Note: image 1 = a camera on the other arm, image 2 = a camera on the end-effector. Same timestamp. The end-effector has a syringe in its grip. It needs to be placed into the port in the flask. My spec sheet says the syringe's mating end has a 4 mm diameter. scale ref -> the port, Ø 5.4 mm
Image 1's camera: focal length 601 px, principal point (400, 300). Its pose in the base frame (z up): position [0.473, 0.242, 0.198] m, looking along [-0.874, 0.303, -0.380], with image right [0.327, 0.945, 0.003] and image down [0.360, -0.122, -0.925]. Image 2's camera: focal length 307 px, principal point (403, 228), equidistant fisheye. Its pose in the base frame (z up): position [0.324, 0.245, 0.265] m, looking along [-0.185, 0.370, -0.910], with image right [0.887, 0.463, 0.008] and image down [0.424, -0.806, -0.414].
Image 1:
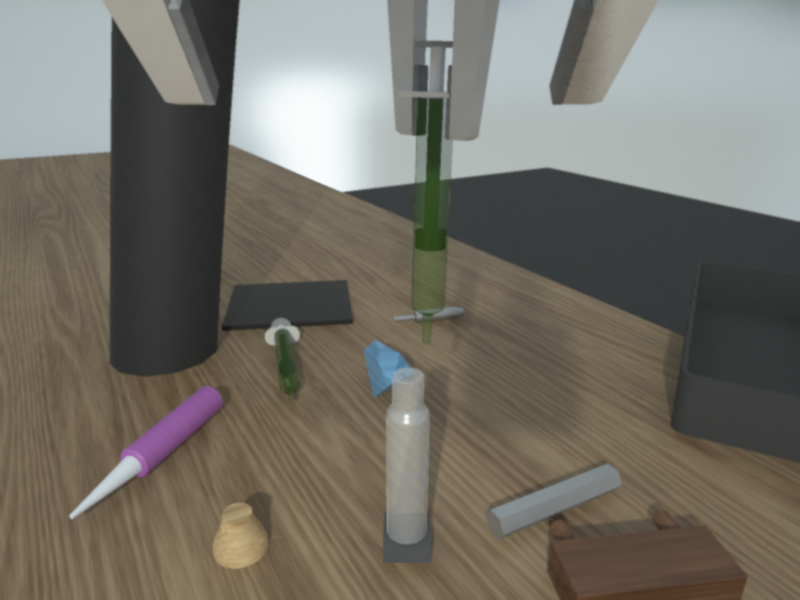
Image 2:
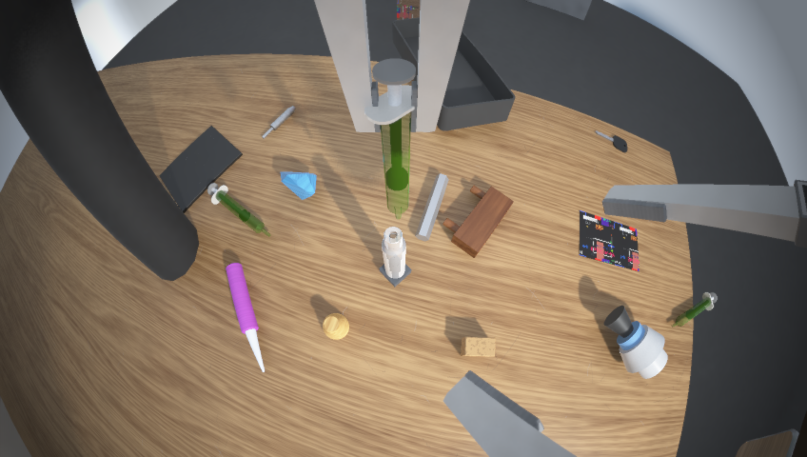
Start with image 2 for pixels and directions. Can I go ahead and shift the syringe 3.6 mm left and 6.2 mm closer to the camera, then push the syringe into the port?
Yes. It's already straight, so go ahead.
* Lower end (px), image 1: (426, 343)
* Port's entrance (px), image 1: (408, 374)
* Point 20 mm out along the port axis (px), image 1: (408, 327)
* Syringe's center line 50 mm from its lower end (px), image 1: (431, 212)
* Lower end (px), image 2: (398, 217)
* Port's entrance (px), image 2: (393, 234)
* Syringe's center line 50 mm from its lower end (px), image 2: (396, 166)
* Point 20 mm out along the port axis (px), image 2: (392, 221)
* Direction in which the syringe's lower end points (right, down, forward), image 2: [0.00, 0.44, 0.90]
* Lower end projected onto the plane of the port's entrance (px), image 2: (398, 225)
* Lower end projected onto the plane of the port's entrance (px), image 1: (425, 371)
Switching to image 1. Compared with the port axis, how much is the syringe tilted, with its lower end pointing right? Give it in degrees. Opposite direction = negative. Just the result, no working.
-1
